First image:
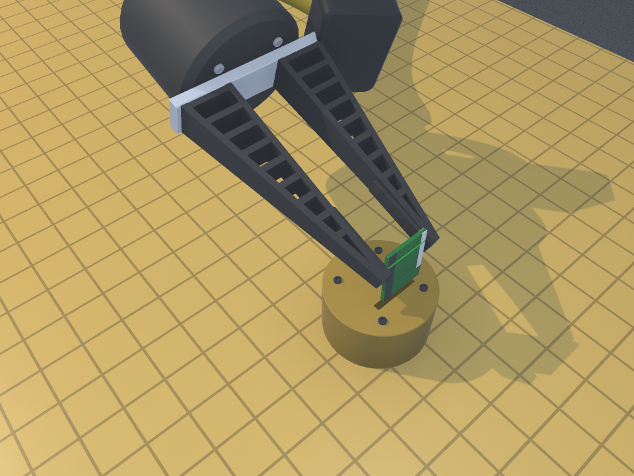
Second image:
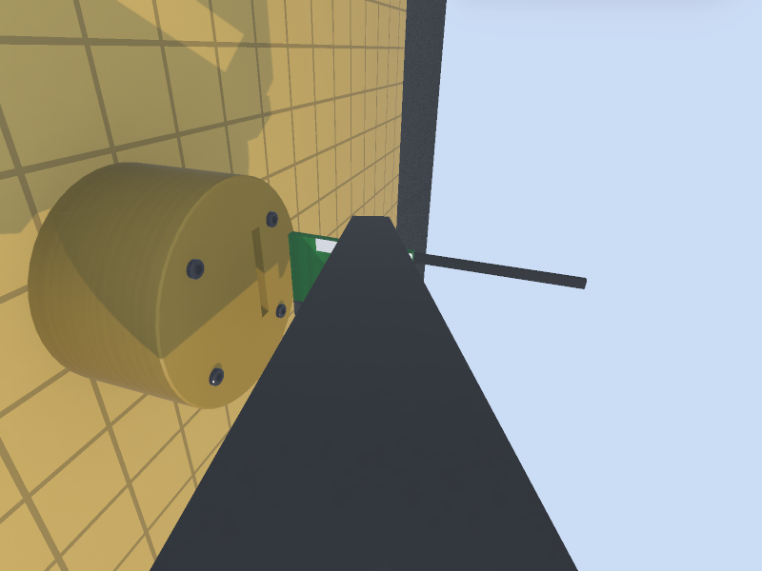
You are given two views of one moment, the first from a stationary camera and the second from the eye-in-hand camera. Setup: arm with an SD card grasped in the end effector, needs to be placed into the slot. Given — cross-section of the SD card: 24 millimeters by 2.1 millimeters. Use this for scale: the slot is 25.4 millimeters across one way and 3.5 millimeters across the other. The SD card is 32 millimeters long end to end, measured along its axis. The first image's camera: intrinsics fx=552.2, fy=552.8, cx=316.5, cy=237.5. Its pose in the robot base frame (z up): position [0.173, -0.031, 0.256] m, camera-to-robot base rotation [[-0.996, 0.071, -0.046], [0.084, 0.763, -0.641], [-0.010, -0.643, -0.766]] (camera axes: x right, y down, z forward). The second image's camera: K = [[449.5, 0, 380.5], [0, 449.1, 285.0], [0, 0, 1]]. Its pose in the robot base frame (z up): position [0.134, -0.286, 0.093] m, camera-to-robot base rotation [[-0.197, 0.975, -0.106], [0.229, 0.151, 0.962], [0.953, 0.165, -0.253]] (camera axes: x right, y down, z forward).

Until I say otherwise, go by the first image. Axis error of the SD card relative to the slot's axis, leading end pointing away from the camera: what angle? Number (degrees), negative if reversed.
-0.6
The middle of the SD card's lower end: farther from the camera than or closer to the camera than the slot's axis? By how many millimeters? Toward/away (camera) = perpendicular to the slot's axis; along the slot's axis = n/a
closer, 1.3 mm
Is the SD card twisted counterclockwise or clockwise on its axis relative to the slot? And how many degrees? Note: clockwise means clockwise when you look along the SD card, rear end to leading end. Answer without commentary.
0.0 degrees
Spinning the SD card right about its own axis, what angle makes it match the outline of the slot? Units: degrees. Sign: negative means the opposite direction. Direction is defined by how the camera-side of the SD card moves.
0.0
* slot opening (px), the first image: (394, 293)
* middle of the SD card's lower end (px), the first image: (399, 286)
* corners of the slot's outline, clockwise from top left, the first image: (373, 305), (409, 277), (415, 281), (378, 310)
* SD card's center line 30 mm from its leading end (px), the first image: (406, 245)
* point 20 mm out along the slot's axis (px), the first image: (398, 268)
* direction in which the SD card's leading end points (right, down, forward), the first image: [0.02, 0.65, 0.76]
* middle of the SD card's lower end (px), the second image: (293, 274)
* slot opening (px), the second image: (260, 273)
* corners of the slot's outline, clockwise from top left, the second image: (251, 231), (259, 226), (268, 311), (262, 317)
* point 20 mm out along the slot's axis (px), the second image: (330, 286)
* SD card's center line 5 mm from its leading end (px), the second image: (310, 278)
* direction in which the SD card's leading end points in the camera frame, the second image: [-0.95, -0.17, 0.27]
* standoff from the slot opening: 8.2 mm
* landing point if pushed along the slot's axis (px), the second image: (265, 270)
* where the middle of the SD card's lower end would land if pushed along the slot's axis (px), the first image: (398, 296)
